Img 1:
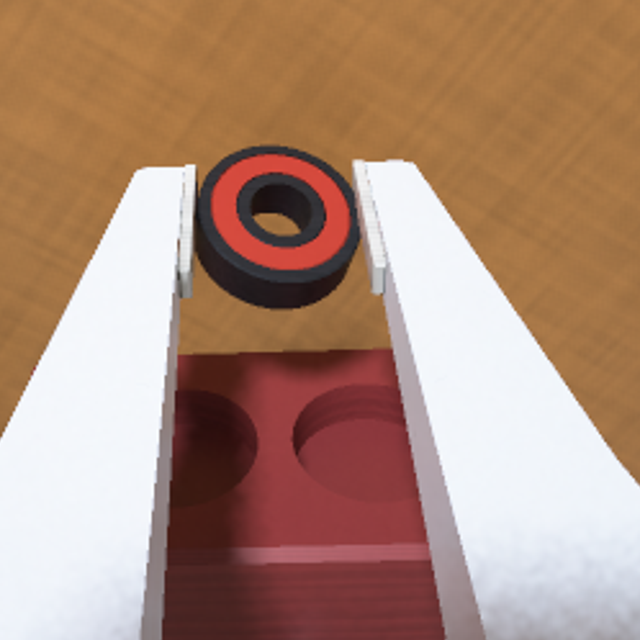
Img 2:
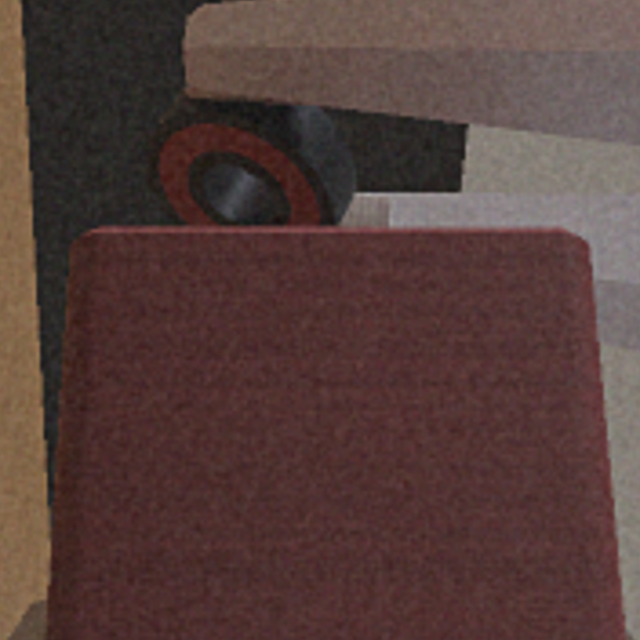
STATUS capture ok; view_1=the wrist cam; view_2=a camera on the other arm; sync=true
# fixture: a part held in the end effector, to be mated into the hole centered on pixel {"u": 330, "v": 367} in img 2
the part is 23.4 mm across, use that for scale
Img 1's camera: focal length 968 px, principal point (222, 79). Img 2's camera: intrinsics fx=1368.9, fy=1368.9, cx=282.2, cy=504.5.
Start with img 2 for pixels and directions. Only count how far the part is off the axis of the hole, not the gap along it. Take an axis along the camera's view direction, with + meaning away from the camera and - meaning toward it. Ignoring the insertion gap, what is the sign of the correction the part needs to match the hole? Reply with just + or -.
-
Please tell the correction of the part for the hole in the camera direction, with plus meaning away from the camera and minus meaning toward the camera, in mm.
-15.0 mm
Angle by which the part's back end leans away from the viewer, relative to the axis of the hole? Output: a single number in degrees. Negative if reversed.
11
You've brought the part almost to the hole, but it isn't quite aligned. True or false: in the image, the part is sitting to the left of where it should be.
True
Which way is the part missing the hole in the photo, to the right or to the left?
It's missing it to the left.
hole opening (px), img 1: (179, 444)
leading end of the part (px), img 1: (272, 237)
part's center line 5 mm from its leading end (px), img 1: (278, 218)
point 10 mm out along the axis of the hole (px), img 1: (174, 391)
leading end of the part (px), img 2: (238, 195)
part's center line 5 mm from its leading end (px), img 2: (255, 166)
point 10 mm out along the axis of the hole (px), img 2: (329, 275)
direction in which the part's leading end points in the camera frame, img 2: [-0.39, 0.78, -0.49]
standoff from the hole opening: 29.3 mm
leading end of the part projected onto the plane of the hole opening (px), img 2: (235, 431)
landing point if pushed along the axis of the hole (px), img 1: (277, 395)
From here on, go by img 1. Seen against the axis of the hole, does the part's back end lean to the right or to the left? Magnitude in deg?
right, 9°
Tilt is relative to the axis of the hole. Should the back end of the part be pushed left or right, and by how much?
Left, 9°
